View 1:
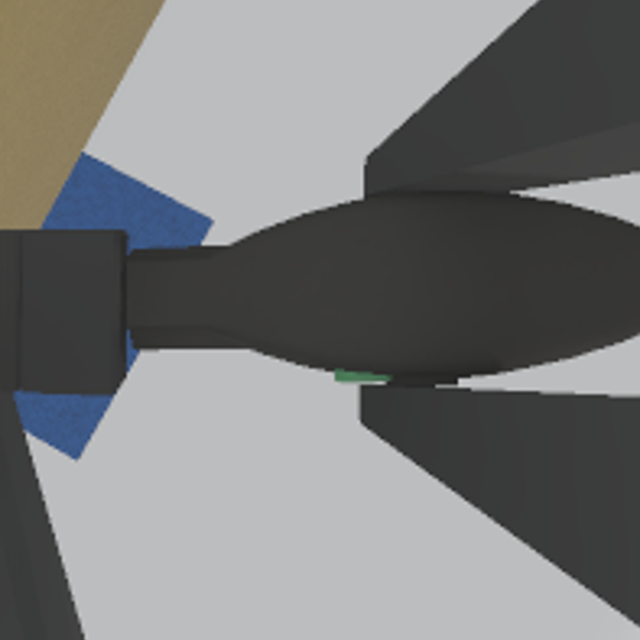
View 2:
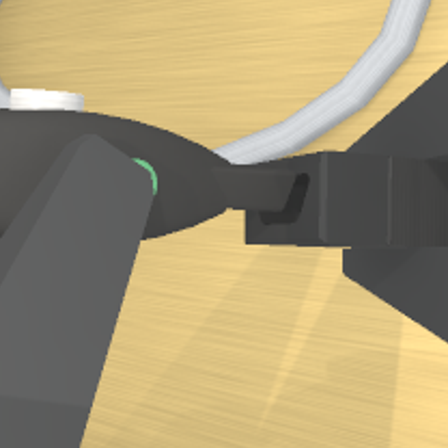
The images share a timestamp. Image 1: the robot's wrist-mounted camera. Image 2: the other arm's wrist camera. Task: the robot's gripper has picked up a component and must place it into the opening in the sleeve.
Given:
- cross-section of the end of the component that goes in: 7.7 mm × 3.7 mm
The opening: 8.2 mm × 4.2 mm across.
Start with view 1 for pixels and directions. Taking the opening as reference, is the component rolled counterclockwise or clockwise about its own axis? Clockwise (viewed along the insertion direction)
clockwise
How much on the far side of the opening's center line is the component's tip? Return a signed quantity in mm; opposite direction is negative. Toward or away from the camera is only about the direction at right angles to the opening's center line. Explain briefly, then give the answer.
View 1: tip at (129, 297), opening at (123, 310)
View 2: tip at (270, 188), opening at (279, 200)
Let g be the gap along the axis, d the offset away from view 1's camera, and s the offset downward in view 1
s ≈ -1.0 mm
In view 1 it looks 0.4 mm out along the axis: 1.0 g + 0.09 d = 0.4
In view 2 it looks -1.0 mm across the axis (down is positive): -1.0 d - 0.03 s = -1.0
Solving: g = 0.3 mm, d = 1.0 mm
Answer: 1.0
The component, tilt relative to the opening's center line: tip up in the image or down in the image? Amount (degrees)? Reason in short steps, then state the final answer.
Tip at (129, 297)
30 mm back along its center line: (582, 284)
If it were straight, that would be at (582, 306)
The difference has a component of 22.6 px up in the image
At about 14.86 px/mm, that's 22.6 / 14.86 = 1.5 mm
Its tail end leans asin(1.5 / 30) = 3° that way, so its tip points down in the image
Answer: down, 3°
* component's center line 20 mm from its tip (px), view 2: (59, 174)
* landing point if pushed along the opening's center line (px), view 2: (273, 188)
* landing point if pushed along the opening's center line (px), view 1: (125, 297)
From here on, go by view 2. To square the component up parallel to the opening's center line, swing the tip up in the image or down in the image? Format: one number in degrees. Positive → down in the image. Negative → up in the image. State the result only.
0
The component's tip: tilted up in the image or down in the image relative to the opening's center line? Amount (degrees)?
0°
